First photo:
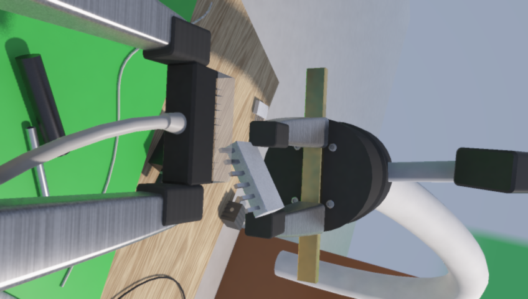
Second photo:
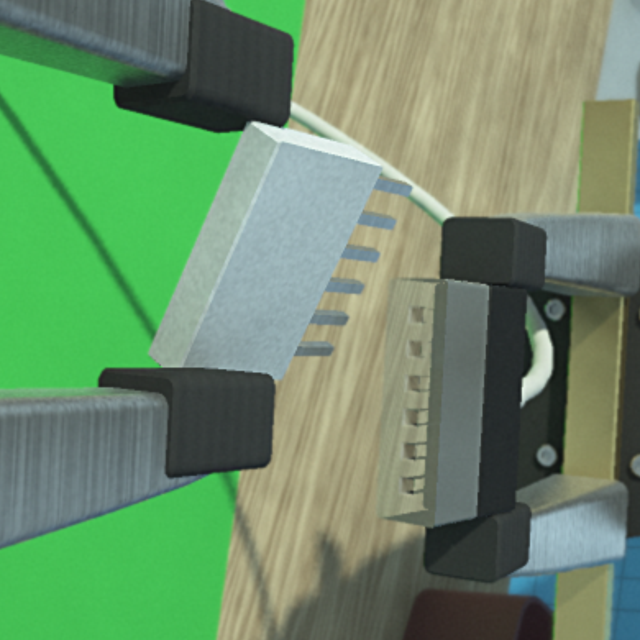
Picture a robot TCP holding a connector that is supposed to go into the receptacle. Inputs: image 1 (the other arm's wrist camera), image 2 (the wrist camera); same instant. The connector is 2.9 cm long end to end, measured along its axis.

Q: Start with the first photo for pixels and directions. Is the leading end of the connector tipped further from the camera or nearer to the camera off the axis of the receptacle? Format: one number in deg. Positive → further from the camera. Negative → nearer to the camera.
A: 0

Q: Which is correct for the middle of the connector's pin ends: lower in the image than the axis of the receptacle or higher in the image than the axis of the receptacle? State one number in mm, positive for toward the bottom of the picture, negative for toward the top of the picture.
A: 18.2

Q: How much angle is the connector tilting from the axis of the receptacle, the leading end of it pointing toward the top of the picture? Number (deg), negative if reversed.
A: 0

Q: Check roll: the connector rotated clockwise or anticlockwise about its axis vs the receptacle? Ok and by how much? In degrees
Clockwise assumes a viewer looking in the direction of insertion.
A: clockwise, 29°

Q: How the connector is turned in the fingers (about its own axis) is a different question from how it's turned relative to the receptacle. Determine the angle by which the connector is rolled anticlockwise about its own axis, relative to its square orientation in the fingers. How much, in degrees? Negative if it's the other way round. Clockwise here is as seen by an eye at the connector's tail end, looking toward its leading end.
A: -29
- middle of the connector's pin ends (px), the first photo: (233, 180)
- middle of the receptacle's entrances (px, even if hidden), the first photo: (219, 129)
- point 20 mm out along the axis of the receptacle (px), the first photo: (245, 133)
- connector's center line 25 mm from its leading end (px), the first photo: (260, 177)
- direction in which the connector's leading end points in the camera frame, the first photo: [-0.41, -0.02, -0.91]
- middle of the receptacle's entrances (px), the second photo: (411, 400)
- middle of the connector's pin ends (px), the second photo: (367, 271)
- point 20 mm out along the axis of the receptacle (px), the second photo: (321, 404)
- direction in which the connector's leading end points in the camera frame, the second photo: [0.57, 0.02, 0.82]
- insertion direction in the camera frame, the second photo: [0.57, 0.03, 0.82]
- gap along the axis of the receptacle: 11.9 mm
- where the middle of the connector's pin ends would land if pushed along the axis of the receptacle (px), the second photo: (417, 277)
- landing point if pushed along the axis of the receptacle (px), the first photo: (216, 181)
